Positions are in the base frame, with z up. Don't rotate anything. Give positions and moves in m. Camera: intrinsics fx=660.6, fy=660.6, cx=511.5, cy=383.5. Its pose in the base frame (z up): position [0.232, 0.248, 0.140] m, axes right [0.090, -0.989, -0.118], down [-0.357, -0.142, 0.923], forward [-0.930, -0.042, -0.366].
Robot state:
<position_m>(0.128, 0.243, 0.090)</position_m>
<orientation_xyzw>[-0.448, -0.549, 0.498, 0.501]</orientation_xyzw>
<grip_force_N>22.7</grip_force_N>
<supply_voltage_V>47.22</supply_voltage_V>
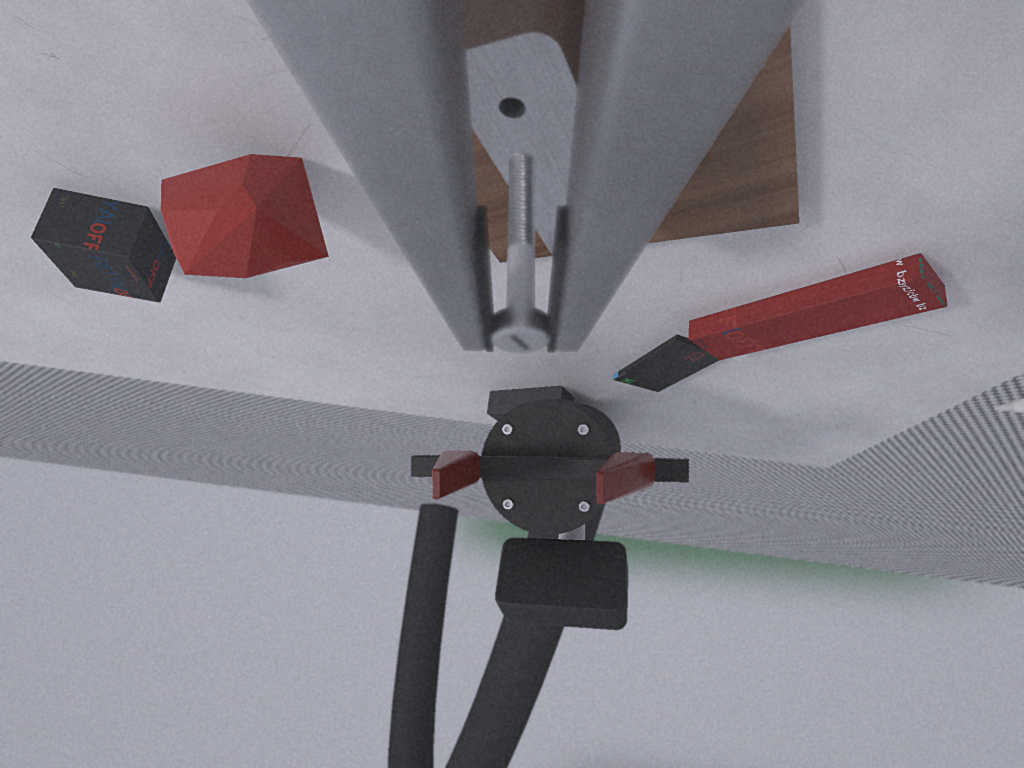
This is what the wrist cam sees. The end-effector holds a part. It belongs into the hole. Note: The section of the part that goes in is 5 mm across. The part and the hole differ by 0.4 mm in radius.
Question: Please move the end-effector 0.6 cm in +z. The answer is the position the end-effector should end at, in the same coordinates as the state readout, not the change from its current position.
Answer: (0.128, 0.243, 0.096)

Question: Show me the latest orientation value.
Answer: [-0.448, -0.549, 0.498, 0.501]

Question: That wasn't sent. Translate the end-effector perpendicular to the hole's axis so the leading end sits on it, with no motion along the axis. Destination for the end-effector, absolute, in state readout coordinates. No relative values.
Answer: (0.118, 0.247, 0.090)
